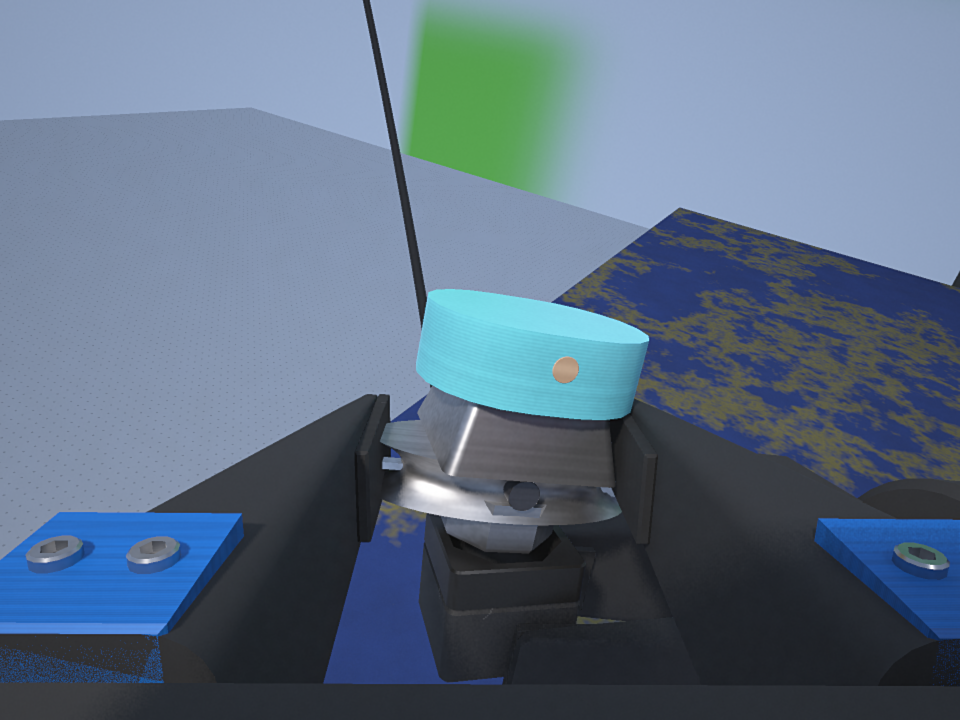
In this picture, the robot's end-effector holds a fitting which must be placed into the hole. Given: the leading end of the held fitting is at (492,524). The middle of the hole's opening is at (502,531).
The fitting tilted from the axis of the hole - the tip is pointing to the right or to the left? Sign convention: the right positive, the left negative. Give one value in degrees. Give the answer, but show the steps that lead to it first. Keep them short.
Tip at (492,524)
30 mm back along its center line: (523,381)
If it were straight, that would be at (509,379)
The difference has a component of 14.2 px to the right
At about 5.35 px/mm, that's 14.2 / 5.35 = 2.7 mm
Its rear end leans asin(2.7 / 30) = 5° that way, so its tip points to the left
So: -5

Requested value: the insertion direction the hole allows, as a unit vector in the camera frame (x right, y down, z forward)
[-0.10, 0.96, 0.25]

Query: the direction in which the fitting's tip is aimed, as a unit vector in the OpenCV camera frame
[-0.19, 0.95, 0.24]

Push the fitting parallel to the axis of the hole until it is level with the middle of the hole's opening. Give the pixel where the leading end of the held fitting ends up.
(492,530)

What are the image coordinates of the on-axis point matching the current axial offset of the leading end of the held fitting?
(502,525)
